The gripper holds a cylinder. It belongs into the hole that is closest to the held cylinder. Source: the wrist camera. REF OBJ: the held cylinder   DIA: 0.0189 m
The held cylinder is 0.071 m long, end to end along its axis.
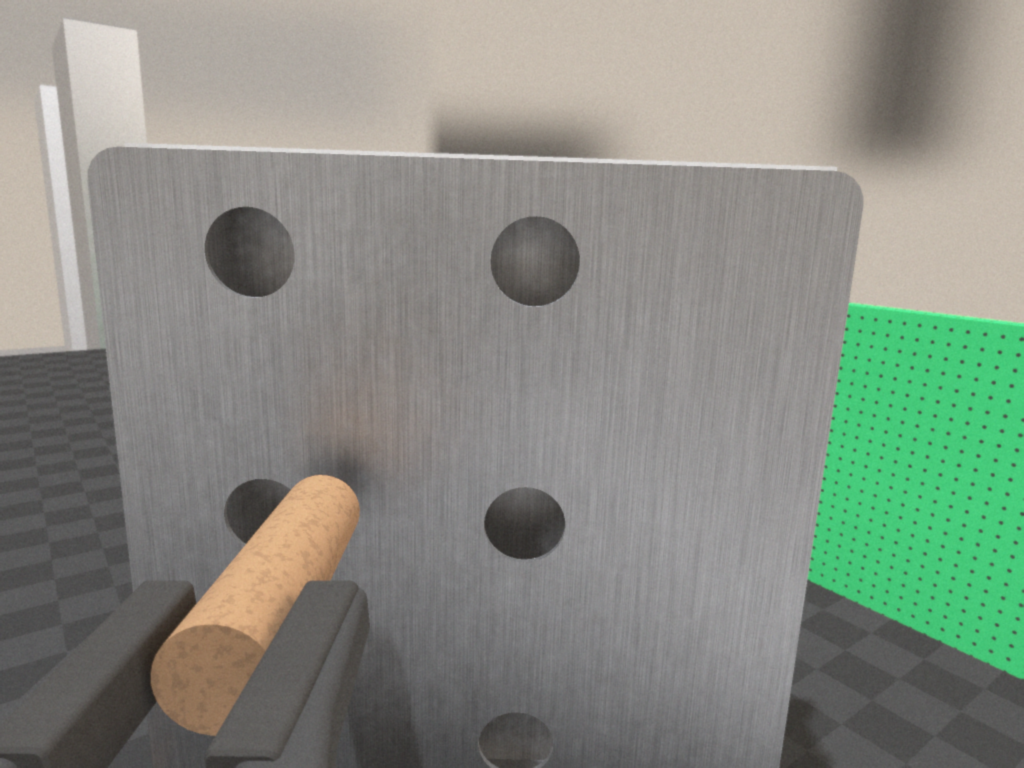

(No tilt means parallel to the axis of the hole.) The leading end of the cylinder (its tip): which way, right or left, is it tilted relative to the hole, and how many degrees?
Left, 2°
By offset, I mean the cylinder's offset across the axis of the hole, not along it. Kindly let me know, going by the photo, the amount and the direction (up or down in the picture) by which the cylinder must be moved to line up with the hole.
Down, 7 mm
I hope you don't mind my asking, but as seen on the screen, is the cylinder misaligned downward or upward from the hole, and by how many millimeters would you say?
Upward, 7 mm
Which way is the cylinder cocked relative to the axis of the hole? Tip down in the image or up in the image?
down
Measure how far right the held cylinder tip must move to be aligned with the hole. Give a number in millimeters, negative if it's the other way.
-20
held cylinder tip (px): (322,510)
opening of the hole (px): (265,517)
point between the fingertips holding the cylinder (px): (253,611)
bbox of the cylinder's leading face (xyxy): [285, 475, 359, 545]
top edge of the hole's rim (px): (261,478)
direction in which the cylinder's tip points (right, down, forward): [-0.04, -0.19, 0.98]
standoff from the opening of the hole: 12 mm
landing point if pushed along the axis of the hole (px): (334,491)
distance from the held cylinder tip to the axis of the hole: 21 mm
